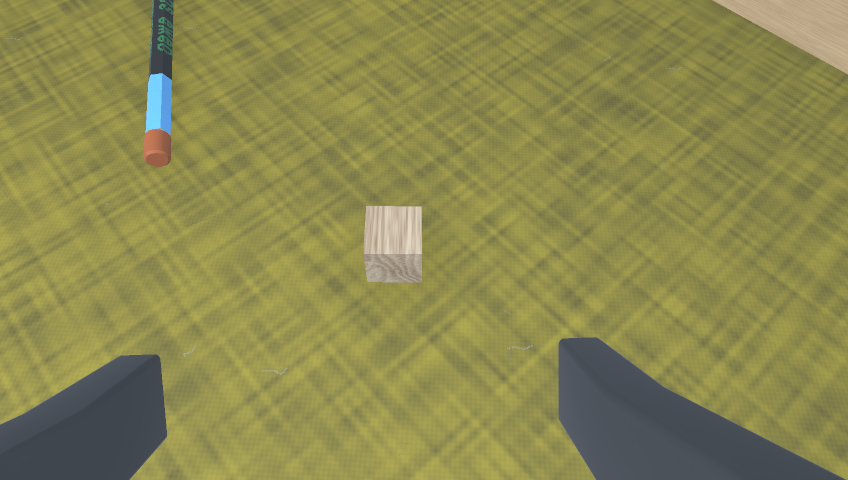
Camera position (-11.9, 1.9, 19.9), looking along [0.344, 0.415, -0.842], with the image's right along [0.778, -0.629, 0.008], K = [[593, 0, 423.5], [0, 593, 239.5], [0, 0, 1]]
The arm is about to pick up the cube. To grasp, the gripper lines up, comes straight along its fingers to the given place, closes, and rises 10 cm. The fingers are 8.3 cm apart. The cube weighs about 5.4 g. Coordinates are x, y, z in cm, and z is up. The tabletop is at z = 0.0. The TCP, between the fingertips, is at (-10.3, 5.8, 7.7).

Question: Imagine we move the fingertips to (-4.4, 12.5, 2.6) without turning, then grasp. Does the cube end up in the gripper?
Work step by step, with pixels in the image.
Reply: Open fingertips: (282, 201) and (510, 194)
Their height above the table: 2.6 cm
Way in: clear.
The fingers overlap it by 0.2 cm from their tips.
Width at the pads: 2.0 cm
Once gripped, the pads press on it about 5° from head-on.
Weight: about 5.4 g
Center of mass: (394, 244)
The pads can hold that.
Answer: Yes

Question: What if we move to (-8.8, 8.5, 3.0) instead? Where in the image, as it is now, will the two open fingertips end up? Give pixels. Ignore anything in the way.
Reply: (224, 348) and (497, 338)

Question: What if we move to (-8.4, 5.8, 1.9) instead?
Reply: (290, 420) and (563, 408)

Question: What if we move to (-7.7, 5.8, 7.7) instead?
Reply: (269, 327) and (636, 313)

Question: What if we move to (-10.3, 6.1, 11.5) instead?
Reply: (68, 306) and (589, 287)

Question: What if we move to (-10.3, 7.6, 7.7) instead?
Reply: (126, 333) and (499, 319)
